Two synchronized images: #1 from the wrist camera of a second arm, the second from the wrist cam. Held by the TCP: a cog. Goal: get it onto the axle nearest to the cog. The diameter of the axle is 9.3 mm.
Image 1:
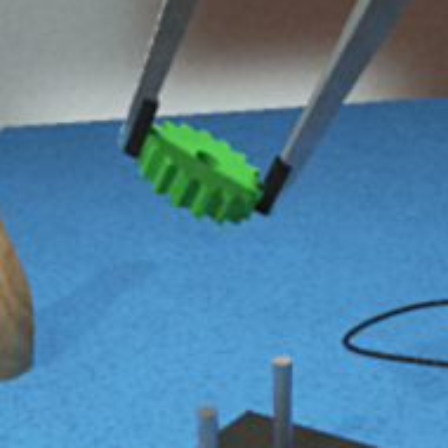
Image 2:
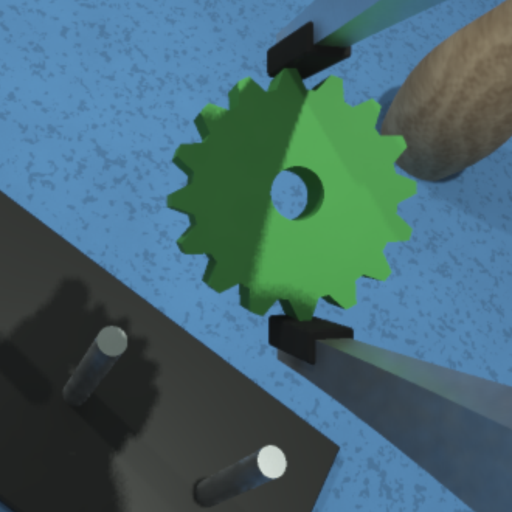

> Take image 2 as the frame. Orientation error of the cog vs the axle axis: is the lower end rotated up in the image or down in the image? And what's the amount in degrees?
Up, 30°
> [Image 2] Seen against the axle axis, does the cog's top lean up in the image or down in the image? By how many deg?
Down, 30°
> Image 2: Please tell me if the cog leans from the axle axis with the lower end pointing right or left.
Right
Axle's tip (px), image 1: x=207, y=410
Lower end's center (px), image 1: x=194, y=186
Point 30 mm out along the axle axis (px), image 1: x=203, y=345
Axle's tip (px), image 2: x=112, y=340
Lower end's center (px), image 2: x=283, y=195
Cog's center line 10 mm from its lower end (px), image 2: x=295, y=193
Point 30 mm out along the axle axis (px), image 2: x=139, y=302
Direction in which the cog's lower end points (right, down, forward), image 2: [-0.17, 0.05, 0.98]
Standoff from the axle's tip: 89.8 mm
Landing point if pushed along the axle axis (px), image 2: x=158, y=341
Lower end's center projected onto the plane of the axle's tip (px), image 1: x=206, y=395
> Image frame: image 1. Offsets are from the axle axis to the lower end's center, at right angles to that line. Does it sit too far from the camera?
Yes.
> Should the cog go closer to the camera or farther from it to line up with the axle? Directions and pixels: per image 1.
Closer
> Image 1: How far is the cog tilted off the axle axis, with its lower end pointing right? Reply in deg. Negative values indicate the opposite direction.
-28
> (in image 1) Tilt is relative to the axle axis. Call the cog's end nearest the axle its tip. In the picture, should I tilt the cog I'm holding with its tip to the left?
No
